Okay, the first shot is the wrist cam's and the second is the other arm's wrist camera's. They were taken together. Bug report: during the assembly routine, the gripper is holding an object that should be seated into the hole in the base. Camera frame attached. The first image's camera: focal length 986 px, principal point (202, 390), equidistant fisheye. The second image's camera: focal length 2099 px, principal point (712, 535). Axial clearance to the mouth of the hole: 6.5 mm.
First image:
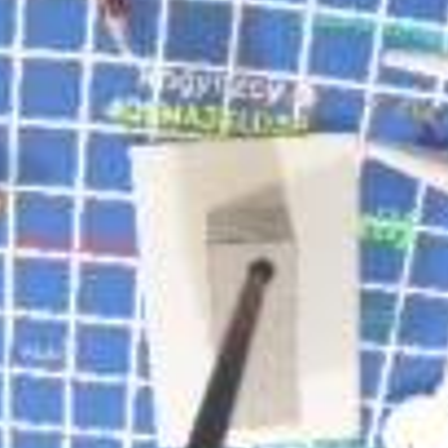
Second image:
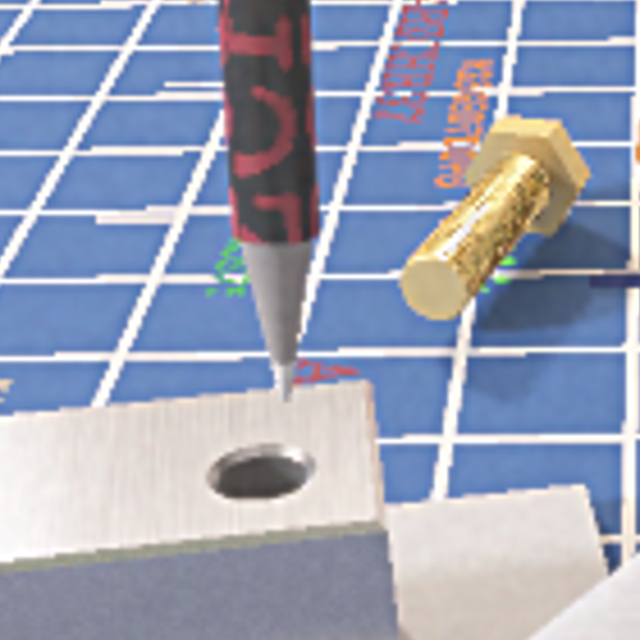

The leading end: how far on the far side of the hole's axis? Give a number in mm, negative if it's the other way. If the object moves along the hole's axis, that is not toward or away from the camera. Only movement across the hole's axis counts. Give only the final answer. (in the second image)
0.9
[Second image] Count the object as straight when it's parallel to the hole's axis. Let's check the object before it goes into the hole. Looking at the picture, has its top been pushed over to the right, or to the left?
Right
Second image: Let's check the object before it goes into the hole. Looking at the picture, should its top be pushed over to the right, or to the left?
Left
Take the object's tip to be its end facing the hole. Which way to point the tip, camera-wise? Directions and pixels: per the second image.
Away from the camera.
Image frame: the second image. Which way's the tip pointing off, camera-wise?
Toward the camera.
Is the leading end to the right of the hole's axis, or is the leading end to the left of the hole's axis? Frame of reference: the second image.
Right
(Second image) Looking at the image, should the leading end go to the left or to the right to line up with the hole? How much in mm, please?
3.1 mm left
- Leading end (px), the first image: (258, 271)
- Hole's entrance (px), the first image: (261, 272)
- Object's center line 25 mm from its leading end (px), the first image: (250, 299)
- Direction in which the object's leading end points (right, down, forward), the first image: [0.15, -0.42, 0.90]
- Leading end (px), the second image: (285, 401)
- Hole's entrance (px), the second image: (261, 472)
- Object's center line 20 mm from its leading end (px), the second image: (273, 186)
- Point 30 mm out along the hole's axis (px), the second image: (216, 169)
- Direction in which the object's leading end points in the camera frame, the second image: [-0.03, 0.91, 0.42]
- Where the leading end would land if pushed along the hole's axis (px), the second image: (294, 462)
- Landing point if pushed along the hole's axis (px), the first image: (257, 263)
